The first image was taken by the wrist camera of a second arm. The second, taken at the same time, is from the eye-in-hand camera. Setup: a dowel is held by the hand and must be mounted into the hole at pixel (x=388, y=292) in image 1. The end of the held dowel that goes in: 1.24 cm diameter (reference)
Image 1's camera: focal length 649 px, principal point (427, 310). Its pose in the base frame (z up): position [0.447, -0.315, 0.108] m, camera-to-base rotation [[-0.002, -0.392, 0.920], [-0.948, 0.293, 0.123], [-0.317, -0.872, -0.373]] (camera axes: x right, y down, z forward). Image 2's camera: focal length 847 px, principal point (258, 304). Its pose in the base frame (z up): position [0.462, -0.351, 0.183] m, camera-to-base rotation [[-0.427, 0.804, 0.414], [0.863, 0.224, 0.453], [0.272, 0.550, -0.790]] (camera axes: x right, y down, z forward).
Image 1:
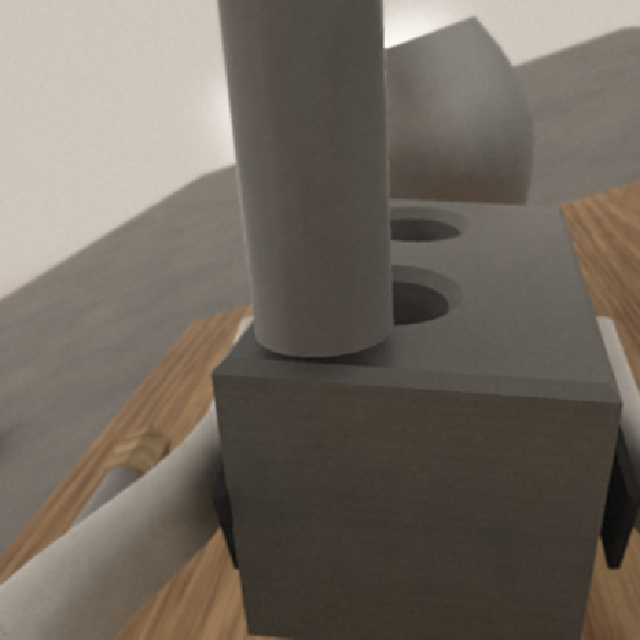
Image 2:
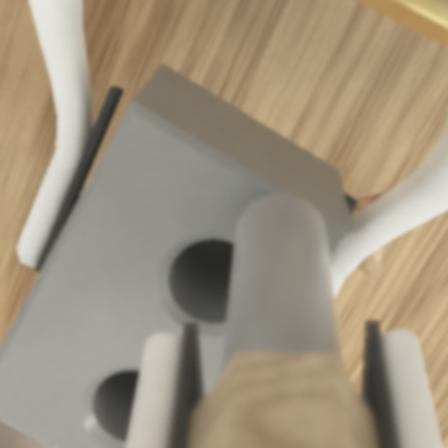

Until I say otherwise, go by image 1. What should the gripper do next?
Tilt the dowel's rear end 4° towards the camera, pivoting on its tip. Shift the dowel 6.3 mm right and 10.8 mm away from the camera. Then guide it straight in.
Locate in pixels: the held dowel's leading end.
(325, 327)
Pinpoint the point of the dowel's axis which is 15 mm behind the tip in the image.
(313, 160)
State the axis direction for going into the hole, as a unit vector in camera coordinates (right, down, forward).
[-0.02, 0.90, 0.43]
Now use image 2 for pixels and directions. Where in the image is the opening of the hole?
(213, 285)
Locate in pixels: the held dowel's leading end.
(280, 235)
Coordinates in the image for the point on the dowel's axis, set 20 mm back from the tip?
(281, 305)
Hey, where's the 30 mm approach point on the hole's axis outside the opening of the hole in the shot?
(195, 392)
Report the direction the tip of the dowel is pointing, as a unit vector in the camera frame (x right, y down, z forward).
[0.02, -0.48, 0.88]
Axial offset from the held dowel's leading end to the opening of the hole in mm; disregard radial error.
1.4 mm
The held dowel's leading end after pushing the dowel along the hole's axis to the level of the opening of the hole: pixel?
(280, 232)
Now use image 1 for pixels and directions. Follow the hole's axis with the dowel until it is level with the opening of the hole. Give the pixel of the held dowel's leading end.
(326, 341)
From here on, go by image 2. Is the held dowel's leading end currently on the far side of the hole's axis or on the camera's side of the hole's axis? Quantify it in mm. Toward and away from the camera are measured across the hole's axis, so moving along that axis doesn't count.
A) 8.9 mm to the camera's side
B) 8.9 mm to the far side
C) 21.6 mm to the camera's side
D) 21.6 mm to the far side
A
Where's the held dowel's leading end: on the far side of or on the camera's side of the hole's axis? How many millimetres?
8.9 mm to the camera's side
